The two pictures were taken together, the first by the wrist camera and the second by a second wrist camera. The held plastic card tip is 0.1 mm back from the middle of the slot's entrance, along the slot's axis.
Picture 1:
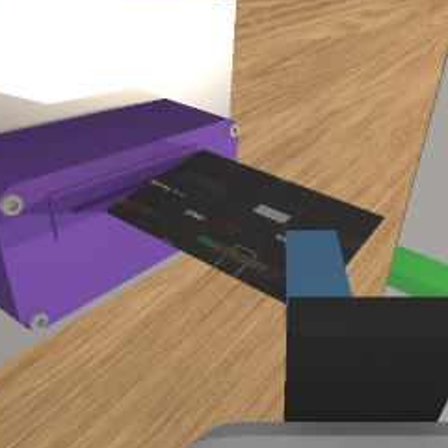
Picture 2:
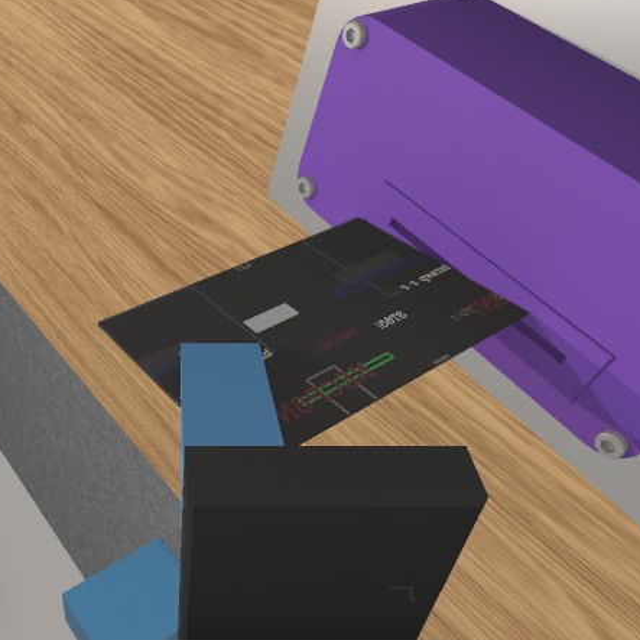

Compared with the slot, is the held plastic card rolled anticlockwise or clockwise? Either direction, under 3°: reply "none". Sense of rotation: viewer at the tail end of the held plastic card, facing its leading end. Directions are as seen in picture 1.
Anticlockwise
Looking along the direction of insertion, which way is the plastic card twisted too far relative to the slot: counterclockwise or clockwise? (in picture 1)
counterclockwise
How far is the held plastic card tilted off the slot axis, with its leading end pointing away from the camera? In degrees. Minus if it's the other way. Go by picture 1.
0
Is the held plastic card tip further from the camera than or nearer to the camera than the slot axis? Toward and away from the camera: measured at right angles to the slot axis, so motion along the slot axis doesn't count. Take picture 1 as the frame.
Further
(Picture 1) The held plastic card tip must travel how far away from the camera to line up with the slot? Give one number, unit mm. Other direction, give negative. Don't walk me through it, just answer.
-9
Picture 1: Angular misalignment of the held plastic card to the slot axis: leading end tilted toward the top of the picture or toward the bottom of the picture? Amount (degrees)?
0°
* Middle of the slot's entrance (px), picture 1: (136, 186)
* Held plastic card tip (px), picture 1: (158, 177)
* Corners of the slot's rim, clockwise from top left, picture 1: (72, 208), (186, 164), (186, 170), (73, 214)
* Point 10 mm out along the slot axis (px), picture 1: (155, 195)
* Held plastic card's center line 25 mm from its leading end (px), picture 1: (205, 198)
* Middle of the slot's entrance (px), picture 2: (469, 286)
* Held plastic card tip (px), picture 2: (435, 261)
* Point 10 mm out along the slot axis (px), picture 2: (444, 299)
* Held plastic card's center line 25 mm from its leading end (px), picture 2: (368, 293)
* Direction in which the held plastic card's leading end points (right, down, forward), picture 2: [0.82, -0.38, 0.42]
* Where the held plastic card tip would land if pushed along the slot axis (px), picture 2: (436, 261)
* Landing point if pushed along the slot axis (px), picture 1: (158, 177)
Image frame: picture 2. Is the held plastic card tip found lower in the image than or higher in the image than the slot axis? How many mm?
Higher, 10 mm
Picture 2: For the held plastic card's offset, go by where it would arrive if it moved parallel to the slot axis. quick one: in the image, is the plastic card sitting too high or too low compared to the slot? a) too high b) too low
a
